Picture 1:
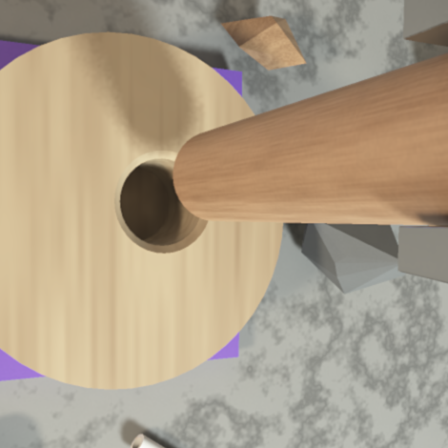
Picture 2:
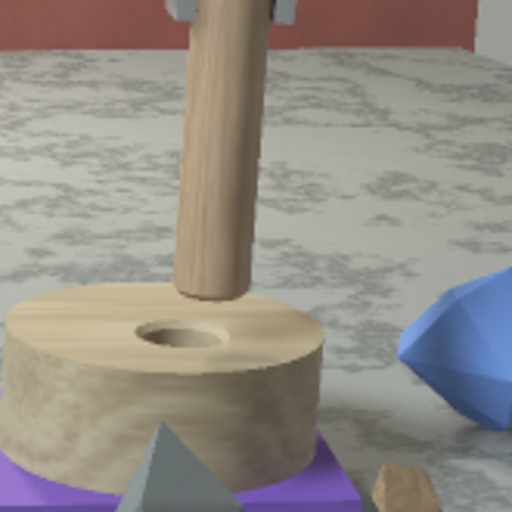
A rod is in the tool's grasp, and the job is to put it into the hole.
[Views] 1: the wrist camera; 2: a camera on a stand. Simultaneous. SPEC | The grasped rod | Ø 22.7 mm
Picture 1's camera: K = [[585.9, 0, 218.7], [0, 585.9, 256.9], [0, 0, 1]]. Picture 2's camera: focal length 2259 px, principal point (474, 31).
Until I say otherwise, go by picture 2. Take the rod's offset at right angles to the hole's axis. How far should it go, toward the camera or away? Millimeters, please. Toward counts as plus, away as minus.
-6.3 mm
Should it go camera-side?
No.
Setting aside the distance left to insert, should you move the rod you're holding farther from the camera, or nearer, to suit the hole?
Farther
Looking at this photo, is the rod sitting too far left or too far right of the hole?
It's sitting too far right.
